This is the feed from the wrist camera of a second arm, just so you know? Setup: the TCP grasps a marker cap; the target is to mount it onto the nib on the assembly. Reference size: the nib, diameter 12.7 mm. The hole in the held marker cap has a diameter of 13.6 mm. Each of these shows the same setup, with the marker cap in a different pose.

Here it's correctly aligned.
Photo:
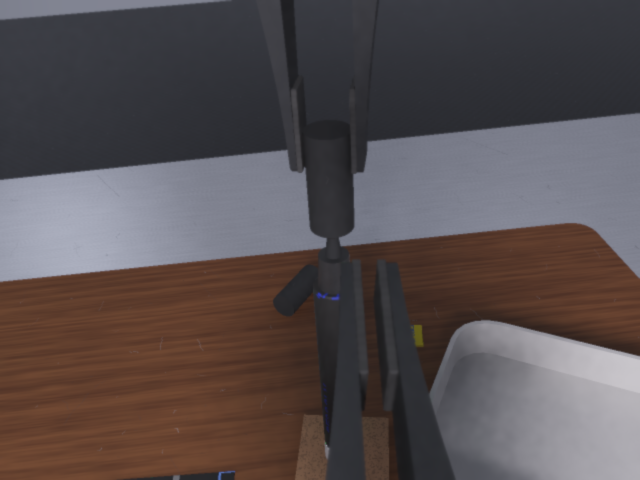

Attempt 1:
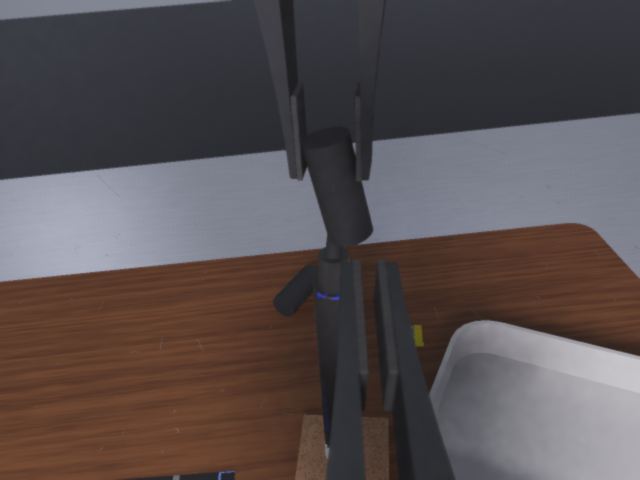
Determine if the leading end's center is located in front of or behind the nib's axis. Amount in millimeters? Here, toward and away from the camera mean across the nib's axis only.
In front, 4.9 mm

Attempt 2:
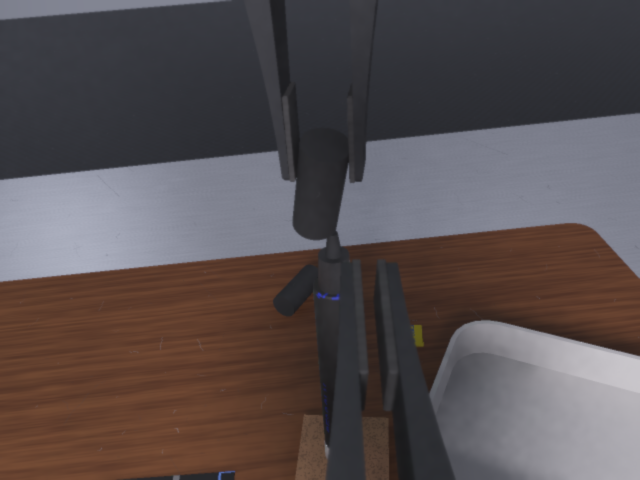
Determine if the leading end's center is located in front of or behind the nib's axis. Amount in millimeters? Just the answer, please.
Behind, 0.6 mm

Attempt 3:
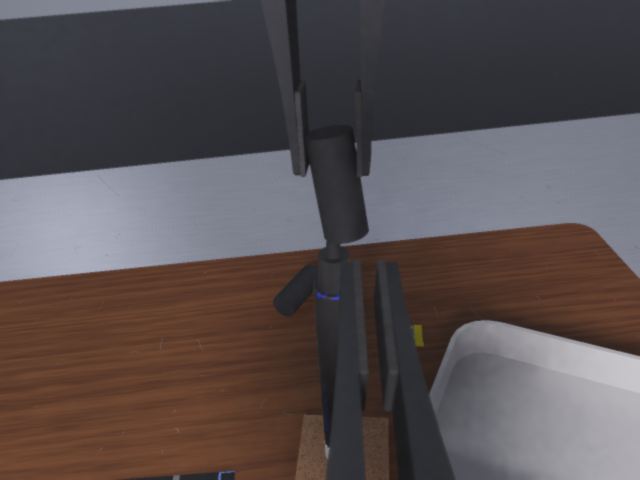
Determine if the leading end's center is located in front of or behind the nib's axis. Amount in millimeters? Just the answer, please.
In front, 3.6 mm

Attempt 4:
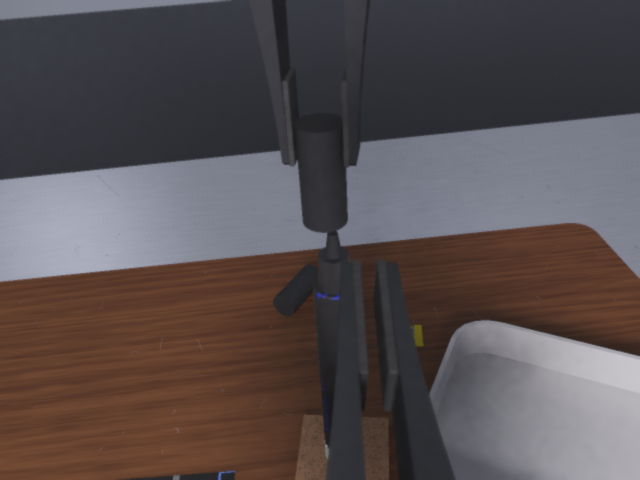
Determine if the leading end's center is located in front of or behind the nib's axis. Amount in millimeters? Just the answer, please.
In front, 0.4 mm

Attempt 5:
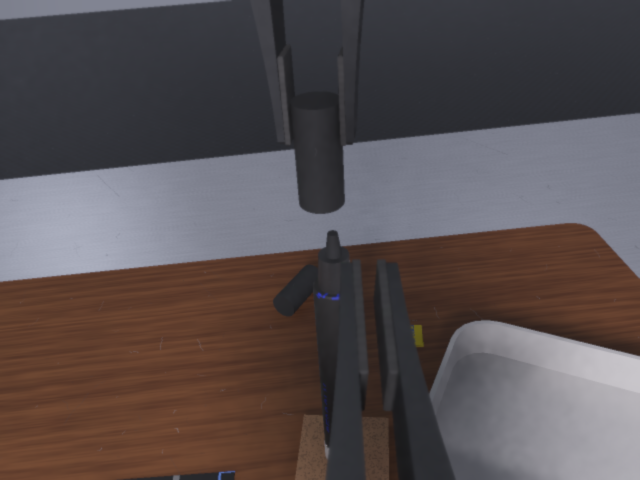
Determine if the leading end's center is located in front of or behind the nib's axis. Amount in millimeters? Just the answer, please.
Behind, 0.5 mm

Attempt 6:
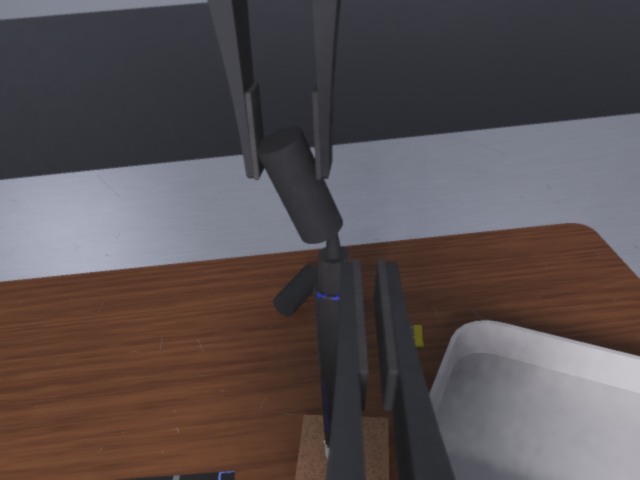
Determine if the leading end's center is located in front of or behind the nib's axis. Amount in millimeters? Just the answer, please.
In front, 3.7 mm

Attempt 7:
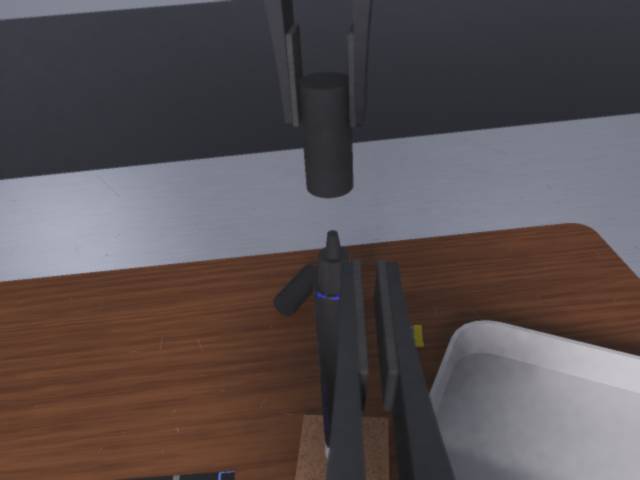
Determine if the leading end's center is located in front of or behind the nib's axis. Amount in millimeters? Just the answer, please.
In front, 0.4 mm
